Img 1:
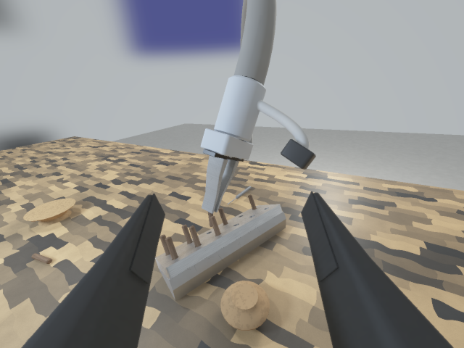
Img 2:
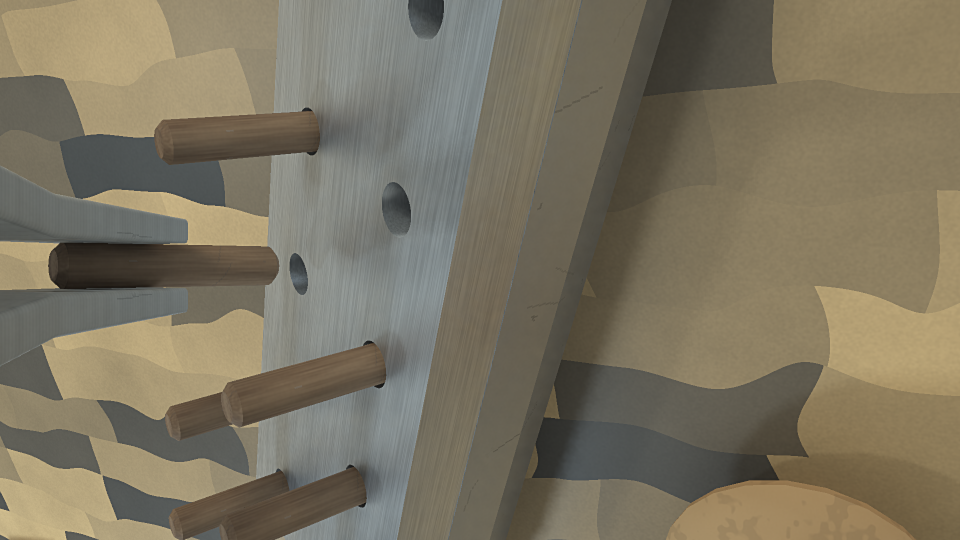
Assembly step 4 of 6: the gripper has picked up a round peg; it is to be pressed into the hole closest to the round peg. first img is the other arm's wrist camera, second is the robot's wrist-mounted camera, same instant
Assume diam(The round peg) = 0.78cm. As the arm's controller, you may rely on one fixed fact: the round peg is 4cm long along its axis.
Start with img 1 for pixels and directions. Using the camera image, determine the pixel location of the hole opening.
(209, 232)
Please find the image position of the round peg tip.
(212, 226)
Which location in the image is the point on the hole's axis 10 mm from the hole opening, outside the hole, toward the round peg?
(206, 226)
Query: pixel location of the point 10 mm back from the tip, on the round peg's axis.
(211, 220)
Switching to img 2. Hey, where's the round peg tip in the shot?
(272, 265)
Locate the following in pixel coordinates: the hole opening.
(298, 274)
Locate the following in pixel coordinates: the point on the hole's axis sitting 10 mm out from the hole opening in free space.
(253, 282)
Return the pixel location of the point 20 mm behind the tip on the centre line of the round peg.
(173, 265)
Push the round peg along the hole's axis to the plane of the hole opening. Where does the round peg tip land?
(309, 258)
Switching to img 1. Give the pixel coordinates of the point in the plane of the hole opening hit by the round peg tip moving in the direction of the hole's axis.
(213, 231)
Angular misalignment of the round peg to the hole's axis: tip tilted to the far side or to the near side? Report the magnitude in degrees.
3° to the near side
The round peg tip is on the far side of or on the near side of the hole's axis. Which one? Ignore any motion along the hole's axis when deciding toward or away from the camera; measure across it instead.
near side
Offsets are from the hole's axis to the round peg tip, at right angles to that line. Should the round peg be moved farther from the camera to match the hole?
Yes
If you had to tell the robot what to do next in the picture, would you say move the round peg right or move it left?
I'd say move it left.
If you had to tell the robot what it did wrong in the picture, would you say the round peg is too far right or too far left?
I'd say it's too far right.
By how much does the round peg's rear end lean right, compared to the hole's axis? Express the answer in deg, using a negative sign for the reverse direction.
13
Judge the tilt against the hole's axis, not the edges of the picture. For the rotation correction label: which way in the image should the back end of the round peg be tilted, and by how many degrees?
Left, 13°
